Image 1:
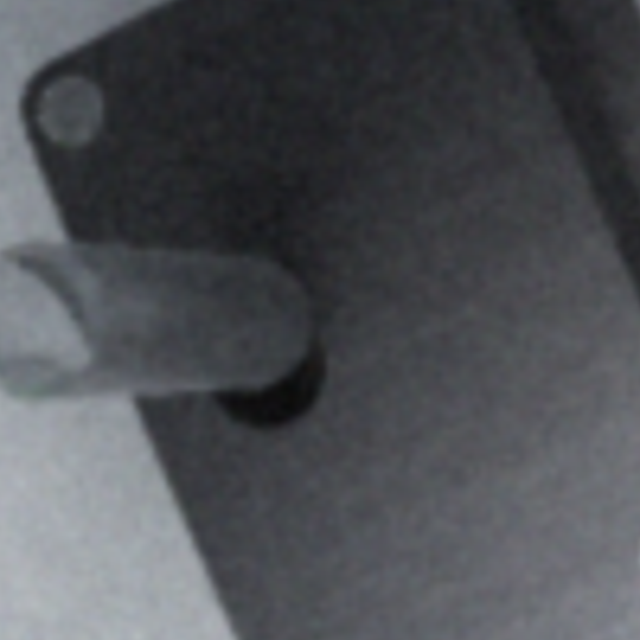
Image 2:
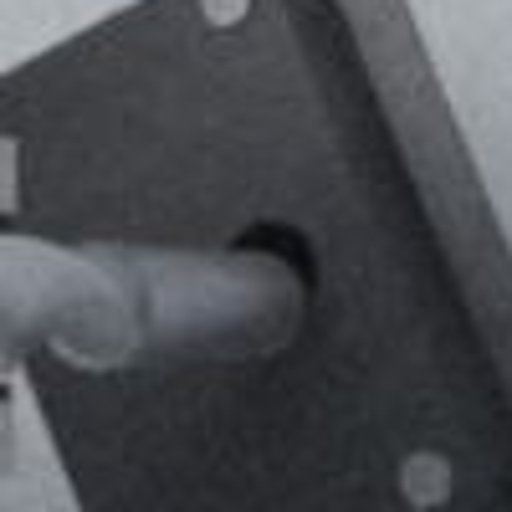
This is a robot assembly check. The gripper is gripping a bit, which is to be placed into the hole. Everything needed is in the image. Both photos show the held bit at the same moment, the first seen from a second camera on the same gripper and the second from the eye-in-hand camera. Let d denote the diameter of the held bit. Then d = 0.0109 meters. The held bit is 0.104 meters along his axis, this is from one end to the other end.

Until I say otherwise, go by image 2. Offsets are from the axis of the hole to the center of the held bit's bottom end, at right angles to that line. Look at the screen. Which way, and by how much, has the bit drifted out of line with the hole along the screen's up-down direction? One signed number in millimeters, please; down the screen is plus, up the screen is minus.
+3.8 mm
